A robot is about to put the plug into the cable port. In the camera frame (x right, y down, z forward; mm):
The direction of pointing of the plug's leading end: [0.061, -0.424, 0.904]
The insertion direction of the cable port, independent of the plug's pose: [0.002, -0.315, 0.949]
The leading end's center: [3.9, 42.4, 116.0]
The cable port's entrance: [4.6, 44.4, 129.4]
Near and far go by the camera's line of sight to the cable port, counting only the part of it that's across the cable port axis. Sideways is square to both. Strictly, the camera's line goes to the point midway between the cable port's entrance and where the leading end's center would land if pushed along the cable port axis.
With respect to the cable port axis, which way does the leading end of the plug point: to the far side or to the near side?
Near side
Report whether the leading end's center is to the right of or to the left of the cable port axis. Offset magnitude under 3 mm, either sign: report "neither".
neither
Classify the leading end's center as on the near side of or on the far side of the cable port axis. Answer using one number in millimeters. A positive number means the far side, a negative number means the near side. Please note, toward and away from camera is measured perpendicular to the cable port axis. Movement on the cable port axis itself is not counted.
-6.1
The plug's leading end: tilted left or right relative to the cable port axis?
Right
